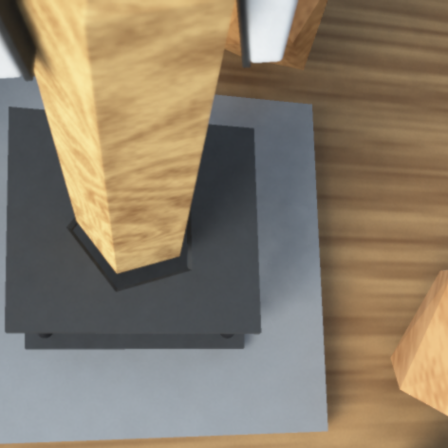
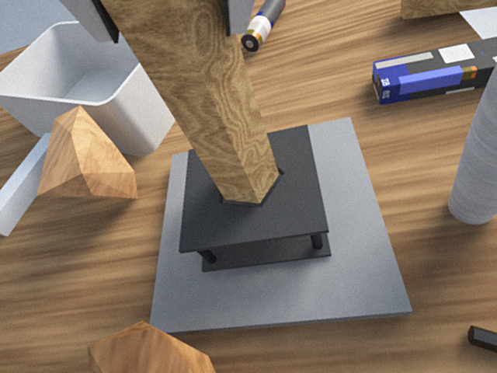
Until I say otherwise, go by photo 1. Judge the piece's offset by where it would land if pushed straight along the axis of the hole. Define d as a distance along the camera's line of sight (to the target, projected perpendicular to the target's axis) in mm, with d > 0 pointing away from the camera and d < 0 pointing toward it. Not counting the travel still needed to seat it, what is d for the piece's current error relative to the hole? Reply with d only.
1.4
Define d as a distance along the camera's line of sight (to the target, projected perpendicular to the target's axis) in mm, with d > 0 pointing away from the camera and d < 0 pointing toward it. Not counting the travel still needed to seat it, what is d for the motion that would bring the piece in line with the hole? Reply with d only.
-1.4
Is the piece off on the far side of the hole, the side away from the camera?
Yes
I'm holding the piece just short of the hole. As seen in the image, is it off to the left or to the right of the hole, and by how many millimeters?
To the left, 0.7 mm
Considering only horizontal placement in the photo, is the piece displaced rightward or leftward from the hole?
It's displaced leftward.
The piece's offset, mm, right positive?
-0.7 mm
